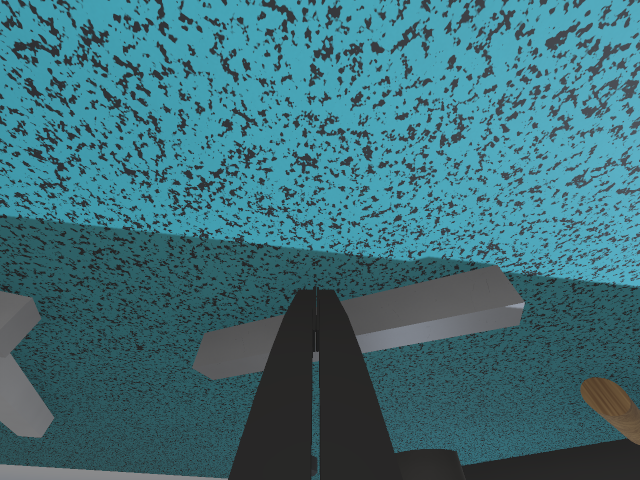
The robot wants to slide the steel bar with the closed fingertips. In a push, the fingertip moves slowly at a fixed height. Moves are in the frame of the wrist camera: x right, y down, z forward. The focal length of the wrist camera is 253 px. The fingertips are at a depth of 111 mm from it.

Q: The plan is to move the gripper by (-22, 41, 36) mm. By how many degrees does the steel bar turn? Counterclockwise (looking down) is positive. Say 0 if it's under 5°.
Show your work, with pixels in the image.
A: The push goes from (316, 299) to (279, 355).
In the image, it goes mostly down.
The center of mass is at (337, 329).
The push's line passes left of the center of mass.
Pushing down, left of the center of mass, turns it counterclockwise.
Answer: 20

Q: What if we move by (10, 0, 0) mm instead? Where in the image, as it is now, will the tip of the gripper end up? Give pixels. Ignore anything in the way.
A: (338, 299)

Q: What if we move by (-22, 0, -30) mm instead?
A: (247, 321)

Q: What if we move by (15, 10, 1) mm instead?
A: (350, 322)
